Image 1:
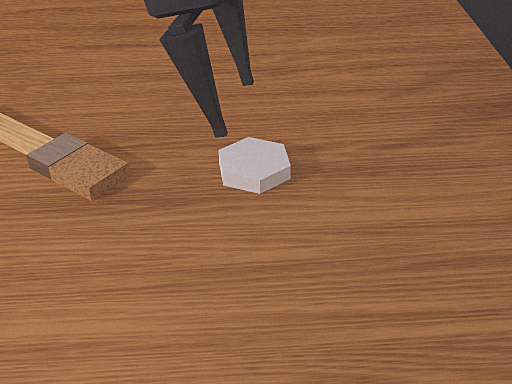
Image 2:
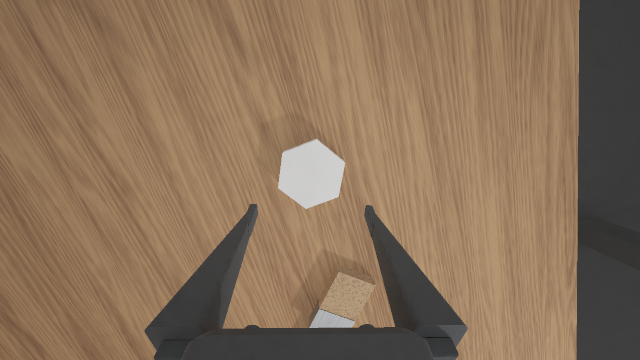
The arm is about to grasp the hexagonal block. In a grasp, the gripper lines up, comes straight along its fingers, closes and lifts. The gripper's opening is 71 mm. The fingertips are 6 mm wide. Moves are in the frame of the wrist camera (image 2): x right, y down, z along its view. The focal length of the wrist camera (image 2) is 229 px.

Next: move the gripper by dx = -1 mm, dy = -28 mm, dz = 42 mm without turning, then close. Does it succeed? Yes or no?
Yes

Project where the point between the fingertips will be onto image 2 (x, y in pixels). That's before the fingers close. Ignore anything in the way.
[312, 170]

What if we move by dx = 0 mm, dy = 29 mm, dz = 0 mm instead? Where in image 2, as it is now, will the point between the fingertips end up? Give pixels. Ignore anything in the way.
[311, 252]

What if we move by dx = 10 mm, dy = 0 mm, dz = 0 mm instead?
[326, 209]
